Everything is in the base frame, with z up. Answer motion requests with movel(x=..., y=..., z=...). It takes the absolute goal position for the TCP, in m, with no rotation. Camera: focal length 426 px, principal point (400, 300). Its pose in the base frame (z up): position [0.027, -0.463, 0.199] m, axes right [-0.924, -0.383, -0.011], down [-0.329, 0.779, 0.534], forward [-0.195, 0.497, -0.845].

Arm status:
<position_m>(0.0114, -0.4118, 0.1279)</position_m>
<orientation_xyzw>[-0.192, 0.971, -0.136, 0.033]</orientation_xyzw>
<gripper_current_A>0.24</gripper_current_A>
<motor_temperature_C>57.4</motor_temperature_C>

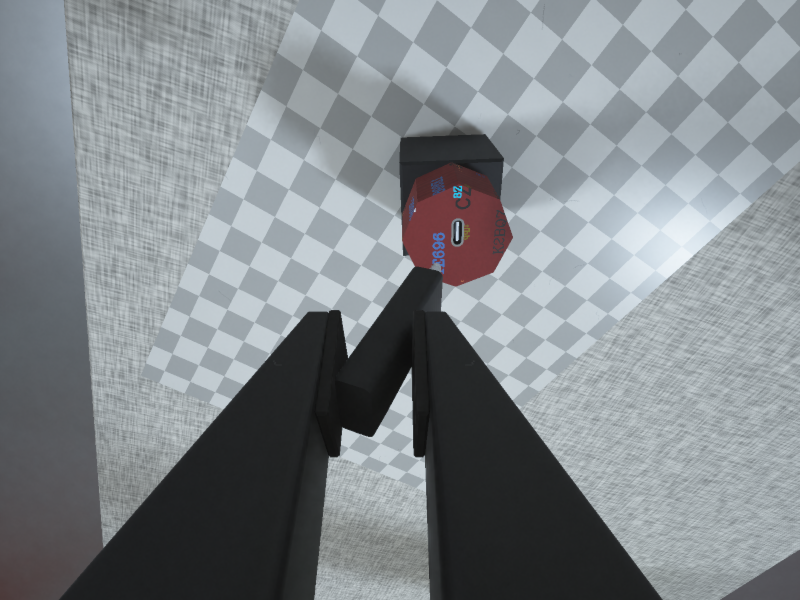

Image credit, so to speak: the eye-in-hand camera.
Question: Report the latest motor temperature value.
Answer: 57.4 C
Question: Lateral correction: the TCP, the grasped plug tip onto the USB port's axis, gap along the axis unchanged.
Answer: movel(x=0.0028, y=-0.4141, z=0.1279)
